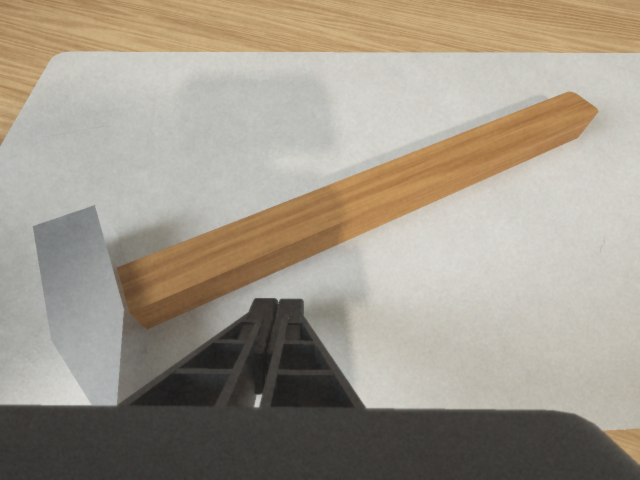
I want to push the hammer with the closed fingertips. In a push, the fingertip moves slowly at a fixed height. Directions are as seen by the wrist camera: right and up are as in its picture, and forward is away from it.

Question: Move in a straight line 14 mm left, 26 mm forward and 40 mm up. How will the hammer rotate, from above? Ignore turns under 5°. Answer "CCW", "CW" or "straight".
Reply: CCW

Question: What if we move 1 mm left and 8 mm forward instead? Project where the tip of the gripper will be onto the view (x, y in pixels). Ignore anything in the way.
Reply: [277, 309]
